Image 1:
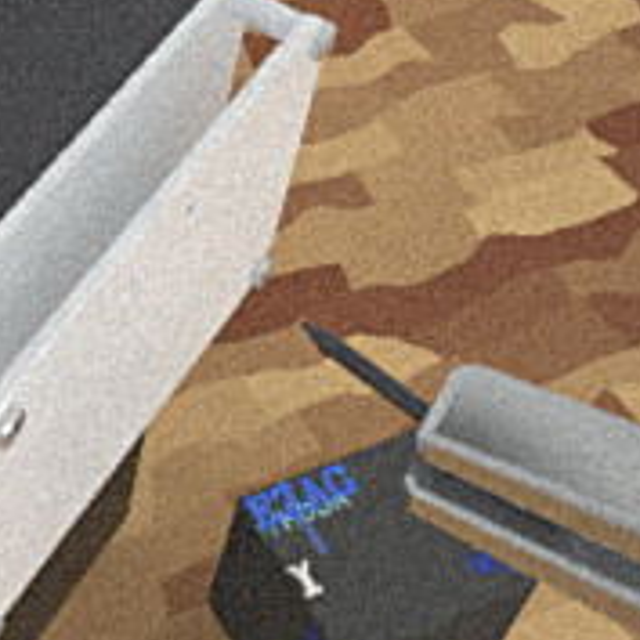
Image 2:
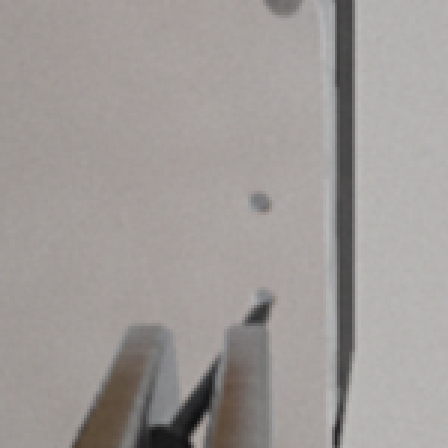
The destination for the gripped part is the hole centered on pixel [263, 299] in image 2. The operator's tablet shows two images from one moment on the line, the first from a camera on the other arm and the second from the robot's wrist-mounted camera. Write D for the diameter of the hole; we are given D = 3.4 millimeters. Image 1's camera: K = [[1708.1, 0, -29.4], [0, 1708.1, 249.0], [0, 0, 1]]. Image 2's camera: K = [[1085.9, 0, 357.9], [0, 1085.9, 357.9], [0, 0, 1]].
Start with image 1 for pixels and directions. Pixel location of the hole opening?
[192, 209]

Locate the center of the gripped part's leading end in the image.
[299, 322]

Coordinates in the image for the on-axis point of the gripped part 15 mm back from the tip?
[392, 390]

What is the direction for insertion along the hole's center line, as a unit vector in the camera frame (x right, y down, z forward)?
[-0.82, -0.46, 0.33]

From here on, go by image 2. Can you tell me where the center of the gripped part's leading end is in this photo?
[268, 301]

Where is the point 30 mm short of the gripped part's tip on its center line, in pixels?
[199, 403]

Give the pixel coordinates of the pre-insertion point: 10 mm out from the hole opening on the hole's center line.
[254, 329]

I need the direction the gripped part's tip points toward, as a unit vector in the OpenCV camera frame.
[0.20, -0.45, 0.87]

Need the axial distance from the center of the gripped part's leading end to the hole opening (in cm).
2.31 cm

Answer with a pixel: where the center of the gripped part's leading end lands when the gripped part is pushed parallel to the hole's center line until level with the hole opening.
[289, 231]

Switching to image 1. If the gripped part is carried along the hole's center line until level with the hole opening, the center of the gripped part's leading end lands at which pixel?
[152, 242]

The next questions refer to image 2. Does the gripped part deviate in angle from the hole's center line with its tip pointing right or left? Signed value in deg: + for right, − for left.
9

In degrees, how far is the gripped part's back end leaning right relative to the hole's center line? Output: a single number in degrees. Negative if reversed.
-9

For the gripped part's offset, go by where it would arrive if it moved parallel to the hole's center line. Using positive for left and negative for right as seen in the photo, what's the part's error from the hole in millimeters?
-0.9 mm

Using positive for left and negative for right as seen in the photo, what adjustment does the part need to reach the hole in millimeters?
+0.9 mm

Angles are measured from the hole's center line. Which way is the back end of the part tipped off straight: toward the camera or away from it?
The back end is tipped toward the camera.

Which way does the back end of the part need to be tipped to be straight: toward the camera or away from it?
The back end needs to be tipped away from the camera.

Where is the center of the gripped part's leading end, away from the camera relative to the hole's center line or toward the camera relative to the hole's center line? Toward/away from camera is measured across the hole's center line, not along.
toward

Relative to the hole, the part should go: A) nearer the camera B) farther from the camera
B

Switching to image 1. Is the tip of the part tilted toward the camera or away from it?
toward
